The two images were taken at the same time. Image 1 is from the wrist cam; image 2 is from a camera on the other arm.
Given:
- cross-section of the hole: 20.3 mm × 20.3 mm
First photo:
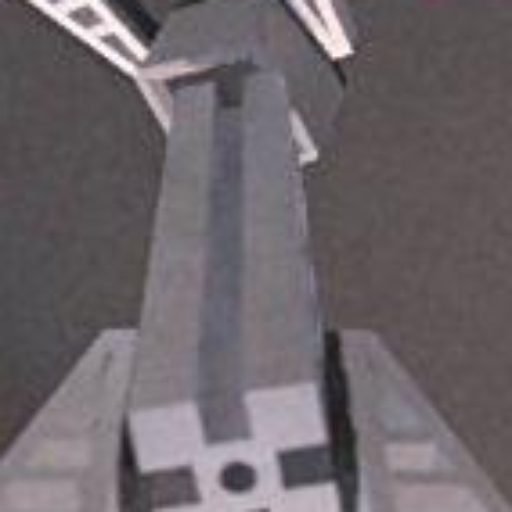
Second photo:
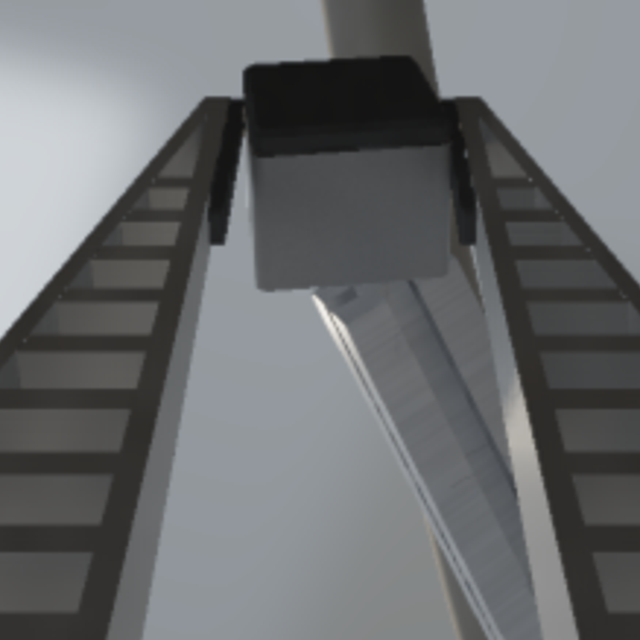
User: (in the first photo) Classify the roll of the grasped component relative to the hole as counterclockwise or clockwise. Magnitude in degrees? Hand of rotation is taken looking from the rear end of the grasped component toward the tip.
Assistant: clockwise, 12°
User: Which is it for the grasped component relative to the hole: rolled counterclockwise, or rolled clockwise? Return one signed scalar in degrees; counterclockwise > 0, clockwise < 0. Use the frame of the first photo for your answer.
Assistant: -12
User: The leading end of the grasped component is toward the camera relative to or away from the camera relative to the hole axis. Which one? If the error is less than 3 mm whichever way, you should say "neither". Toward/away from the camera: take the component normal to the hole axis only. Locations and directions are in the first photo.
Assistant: toward
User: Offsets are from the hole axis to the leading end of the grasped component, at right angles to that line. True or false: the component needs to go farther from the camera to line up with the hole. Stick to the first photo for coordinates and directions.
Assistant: True
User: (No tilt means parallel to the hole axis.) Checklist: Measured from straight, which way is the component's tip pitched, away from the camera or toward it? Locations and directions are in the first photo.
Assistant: The tip is pitched 26° away from the camera.
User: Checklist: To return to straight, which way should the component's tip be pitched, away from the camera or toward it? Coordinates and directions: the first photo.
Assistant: The tip should be pitched 26° toward the camera.
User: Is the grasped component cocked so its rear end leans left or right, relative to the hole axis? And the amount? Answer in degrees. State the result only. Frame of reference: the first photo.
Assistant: right, 8°
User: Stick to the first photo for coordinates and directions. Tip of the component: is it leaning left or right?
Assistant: Left.
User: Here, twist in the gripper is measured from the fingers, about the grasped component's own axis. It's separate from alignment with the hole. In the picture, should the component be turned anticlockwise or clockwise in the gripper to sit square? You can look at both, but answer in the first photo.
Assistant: clockwise
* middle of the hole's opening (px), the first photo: [225, 115]
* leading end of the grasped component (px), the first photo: [239, 129]
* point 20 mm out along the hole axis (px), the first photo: [192, 182]
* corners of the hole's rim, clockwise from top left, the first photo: [158, 84], [248, 64], [293, 146], [204, 163]
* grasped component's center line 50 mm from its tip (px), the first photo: [238, 236]
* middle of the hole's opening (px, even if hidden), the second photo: [342, 236]
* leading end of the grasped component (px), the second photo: [380, 275]
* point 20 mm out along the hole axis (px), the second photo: [344, 346]
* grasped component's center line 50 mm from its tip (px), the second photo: [513, 539]
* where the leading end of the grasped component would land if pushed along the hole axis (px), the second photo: [380, 235]
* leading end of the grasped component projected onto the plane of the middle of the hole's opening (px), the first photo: [250, 106]
